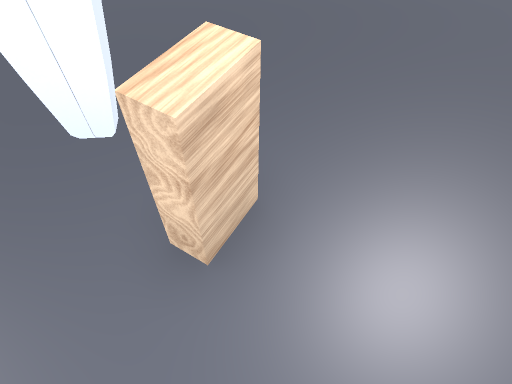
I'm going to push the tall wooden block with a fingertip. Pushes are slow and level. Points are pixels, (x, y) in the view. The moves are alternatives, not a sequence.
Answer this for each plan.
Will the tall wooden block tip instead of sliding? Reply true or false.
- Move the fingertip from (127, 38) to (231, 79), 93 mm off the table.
true
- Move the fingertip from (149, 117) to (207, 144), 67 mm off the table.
true
